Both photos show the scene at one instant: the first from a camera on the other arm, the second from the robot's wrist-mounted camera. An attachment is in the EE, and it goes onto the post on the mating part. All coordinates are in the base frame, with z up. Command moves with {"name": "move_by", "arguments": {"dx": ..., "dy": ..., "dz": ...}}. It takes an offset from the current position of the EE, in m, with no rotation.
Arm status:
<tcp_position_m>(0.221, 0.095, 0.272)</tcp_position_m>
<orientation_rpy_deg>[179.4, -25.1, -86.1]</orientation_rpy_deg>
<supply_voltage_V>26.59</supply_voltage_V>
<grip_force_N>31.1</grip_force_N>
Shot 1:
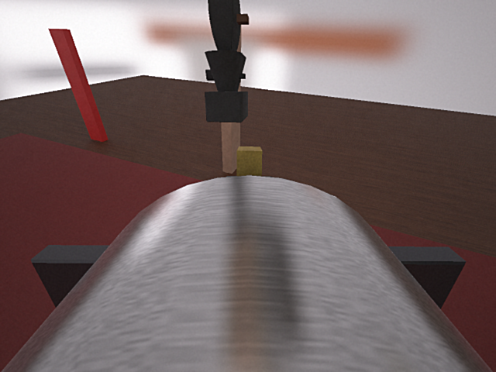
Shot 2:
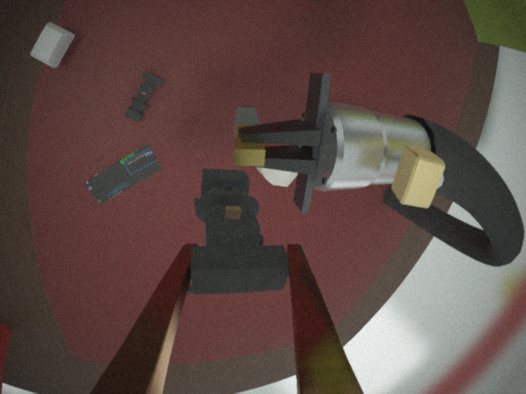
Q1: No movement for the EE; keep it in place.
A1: {"name": "move_by", "arguments": {"dx": 0.000, "dy": 0.000, "dz": 0.000}}
